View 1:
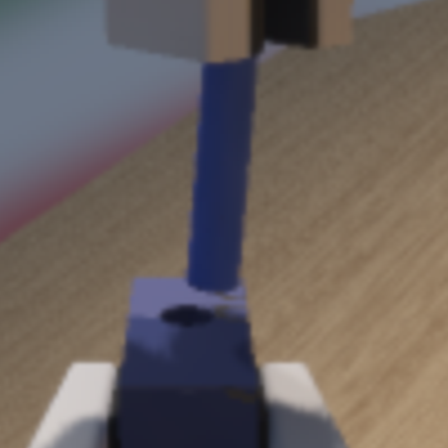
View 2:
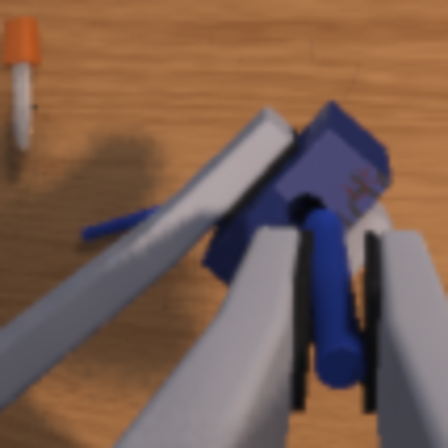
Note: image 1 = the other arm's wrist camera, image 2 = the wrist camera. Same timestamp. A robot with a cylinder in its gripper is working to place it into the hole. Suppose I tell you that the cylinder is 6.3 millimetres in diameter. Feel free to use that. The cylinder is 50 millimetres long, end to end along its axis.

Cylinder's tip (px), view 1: (212, 285)
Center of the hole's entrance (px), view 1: (187, 315)
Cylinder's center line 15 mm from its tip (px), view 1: (222, 163)
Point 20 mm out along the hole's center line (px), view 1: (187, 154)
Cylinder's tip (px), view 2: (323, 226)
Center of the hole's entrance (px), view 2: (306, 212)
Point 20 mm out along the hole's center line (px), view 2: (301, 252)
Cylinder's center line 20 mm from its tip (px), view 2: (329, 273)
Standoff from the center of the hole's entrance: 4 mm
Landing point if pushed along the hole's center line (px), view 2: (324, 219)
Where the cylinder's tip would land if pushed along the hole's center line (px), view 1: (212, 312)
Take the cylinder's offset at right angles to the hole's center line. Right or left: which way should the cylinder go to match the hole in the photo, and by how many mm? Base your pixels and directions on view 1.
Left, 3 mm
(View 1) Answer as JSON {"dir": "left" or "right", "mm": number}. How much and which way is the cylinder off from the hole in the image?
{"dir": "right", "mm": 3}
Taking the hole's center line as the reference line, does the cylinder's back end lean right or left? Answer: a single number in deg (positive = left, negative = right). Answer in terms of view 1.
-4.2
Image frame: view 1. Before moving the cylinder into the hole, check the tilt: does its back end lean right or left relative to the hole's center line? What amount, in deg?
4.2 degrees right
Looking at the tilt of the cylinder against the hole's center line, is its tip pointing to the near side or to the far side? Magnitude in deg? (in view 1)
1.0 degrees to the near side
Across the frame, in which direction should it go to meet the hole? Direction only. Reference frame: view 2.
left
